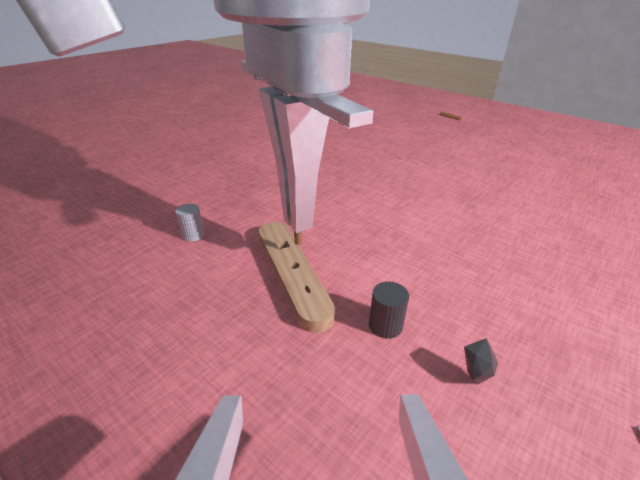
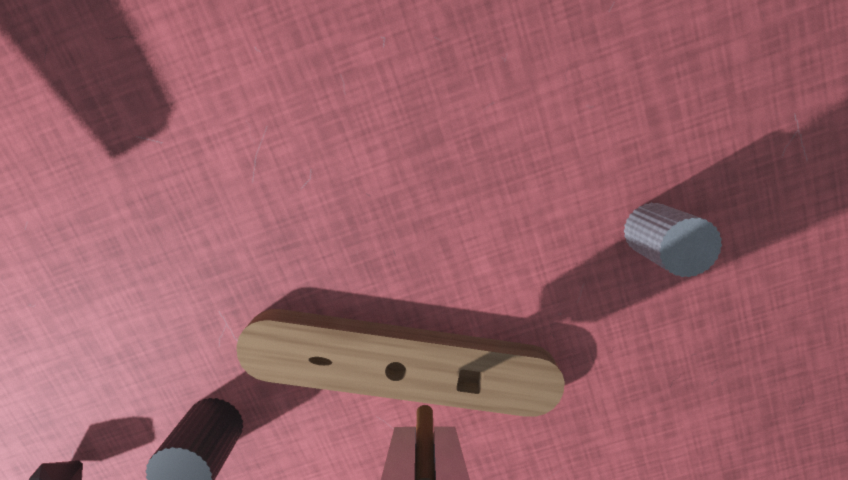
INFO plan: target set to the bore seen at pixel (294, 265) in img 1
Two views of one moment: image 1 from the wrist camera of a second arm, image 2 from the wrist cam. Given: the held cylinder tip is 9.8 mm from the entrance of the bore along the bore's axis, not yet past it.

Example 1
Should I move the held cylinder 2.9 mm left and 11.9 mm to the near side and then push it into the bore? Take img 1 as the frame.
Yes. It's already straight, so go ahead.
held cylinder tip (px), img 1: [298, 242]
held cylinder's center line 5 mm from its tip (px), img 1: [298, 236]
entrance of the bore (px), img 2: [395, 371]
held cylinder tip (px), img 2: [424, 412]
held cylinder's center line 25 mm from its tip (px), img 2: [425, 471]
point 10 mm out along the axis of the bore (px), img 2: [393, 389]
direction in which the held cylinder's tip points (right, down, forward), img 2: [0.00, -0.25, 0.97]
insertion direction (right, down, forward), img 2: [0.00, -0.25, 0.97]
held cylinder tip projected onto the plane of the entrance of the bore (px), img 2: [424, 393]
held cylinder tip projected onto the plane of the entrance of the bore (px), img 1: [298, 254]
